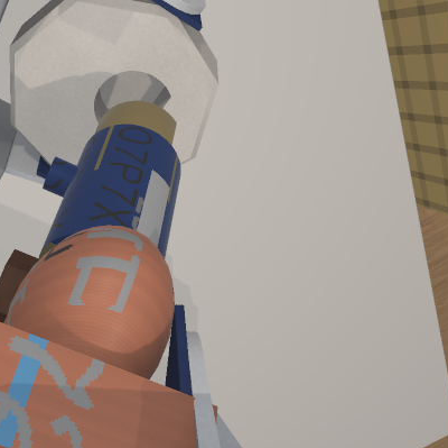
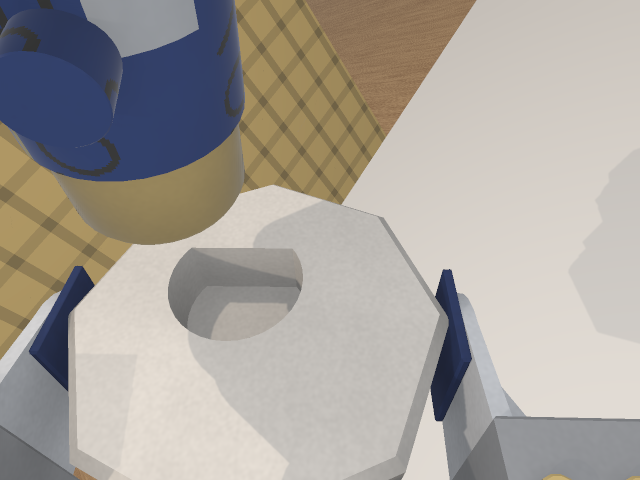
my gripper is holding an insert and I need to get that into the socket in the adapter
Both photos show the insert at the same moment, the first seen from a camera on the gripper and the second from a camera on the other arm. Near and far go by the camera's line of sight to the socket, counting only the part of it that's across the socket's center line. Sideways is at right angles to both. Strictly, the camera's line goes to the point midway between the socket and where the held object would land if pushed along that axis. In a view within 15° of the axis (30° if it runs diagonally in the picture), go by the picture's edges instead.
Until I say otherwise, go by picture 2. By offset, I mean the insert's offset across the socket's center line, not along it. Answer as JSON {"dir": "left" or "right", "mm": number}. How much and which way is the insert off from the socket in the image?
{"dir": "left", "mm": 4.9}
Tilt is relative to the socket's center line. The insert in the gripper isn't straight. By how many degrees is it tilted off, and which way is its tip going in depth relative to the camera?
5°, tip away from the camera
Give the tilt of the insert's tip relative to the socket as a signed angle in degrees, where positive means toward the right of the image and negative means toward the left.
-2°
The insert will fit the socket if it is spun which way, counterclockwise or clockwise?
clockwise
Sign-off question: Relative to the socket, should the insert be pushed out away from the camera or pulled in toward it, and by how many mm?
In toward the camera, 2.7 mm
